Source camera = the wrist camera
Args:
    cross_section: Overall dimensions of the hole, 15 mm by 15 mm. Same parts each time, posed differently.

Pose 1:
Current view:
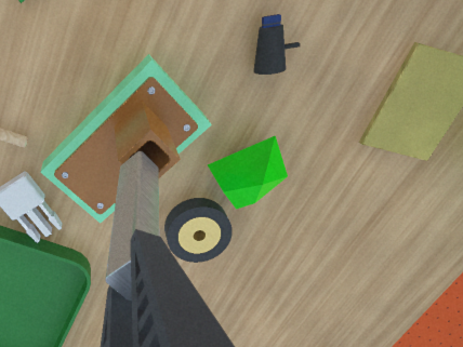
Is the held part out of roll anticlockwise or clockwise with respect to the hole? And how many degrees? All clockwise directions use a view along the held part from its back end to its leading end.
1° clockwise
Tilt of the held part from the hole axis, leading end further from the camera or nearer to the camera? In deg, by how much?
3° nearer
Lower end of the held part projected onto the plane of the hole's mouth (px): x=138, y=165

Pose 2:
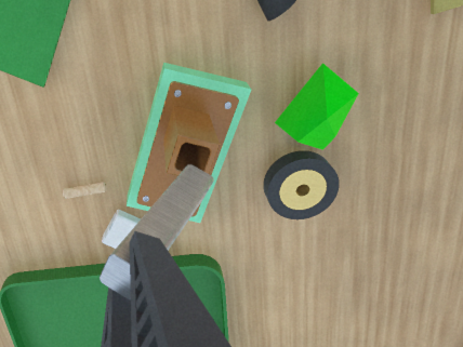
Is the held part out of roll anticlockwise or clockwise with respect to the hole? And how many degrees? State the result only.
8° clockwise
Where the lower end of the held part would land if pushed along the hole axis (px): x=191, y=162

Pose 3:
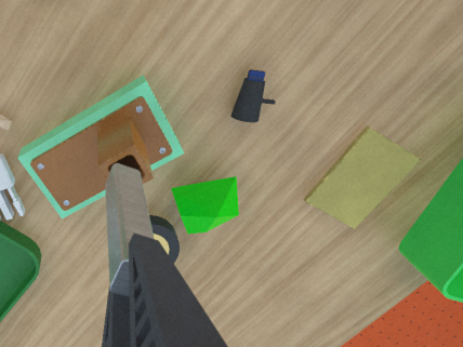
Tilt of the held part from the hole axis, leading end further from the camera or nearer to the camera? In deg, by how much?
0°
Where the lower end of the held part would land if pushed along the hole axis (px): x=120, y=165

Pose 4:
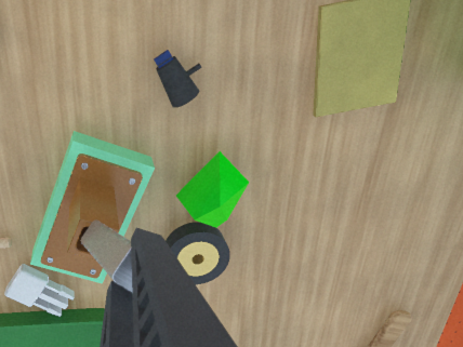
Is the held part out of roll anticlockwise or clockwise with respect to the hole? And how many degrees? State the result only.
17° clockwise
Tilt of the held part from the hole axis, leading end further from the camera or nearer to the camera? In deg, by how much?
23° further
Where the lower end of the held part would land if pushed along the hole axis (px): x=98, y=232

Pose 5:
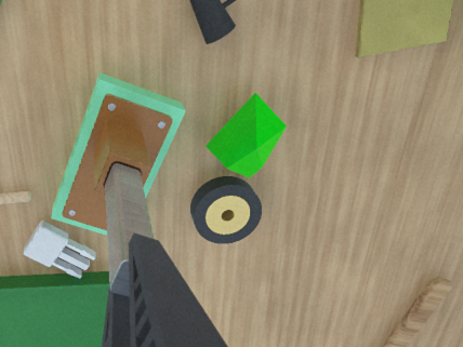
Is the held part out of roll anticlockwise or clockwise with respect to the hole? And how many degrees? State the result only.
0°
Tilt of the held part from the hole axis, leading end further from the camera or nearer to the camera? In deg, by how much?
0°
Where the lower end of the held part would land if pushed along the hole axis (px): x=122, y=179

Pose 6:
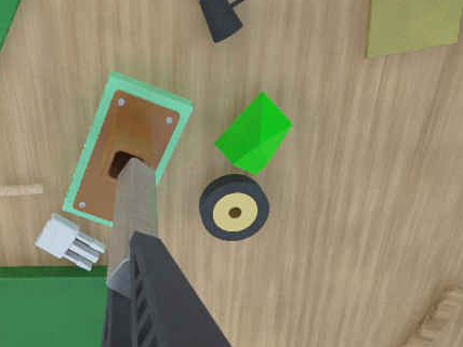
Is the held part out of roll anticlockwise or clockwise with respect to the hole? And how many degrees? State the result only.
12° clockwise
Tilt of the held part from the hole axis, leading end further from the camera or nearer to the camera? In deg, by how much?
3° nearer
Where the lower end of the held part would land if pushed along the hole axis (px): x=136, y=165

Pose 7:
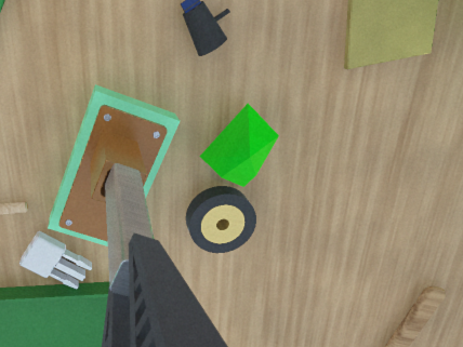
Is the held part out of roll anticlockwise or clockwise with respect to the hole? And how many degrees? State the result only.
0°
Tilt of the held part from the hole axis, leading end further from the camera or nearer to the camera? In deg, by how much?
2° nearer
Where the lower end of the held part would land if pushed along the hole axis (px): x=122, y=178

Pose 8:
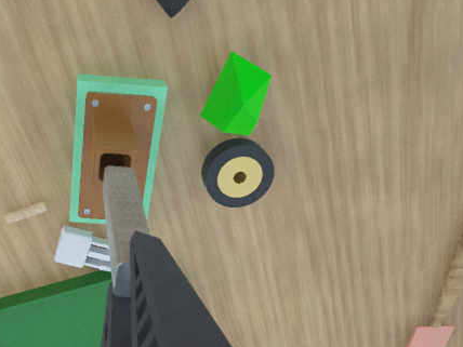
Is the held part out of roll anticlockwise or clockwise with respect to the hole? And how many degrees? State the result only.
1° clockwise
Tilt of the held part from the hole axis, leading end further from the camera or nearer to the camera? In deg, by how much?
0°
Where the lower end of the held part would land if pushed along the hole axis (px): x=116, y=171
